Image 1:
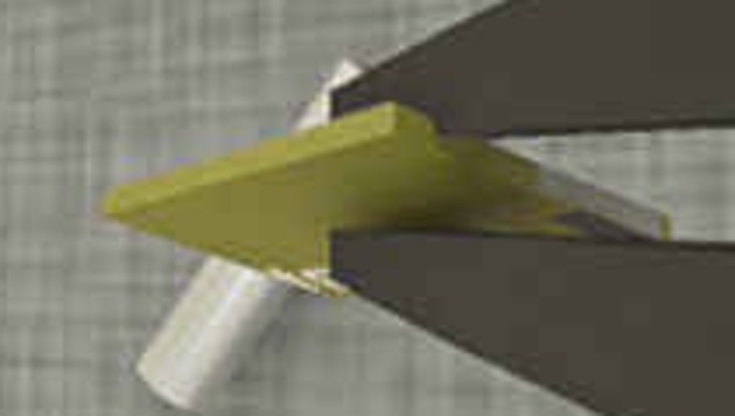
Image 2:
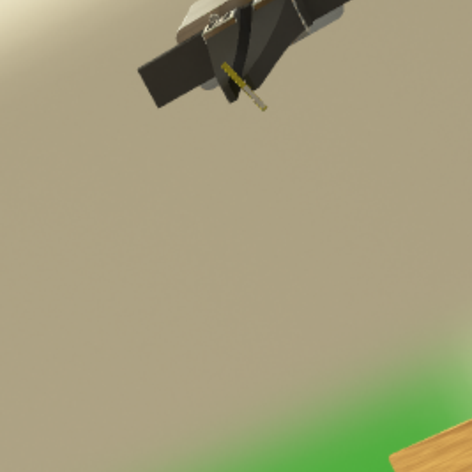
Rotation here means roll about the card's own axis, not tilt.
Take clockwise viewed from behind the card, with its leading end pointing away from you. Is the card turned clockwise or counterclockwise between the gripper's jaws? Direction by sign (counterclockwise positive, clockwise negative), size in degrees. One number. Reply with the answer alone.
-17.7

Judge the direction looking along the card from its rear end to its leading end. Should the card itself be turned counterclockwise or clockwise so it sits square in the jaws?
counterclockwise

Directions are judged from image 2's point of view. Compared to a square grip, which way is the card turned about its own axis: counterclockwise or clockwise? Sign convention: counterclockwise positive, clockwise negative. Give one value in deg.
+17.7

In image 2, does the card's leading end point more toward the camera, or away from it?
toward

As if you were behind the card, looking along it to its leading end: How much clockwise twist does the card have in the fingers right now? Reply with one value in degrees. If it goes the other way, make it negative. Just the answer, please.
+17.7
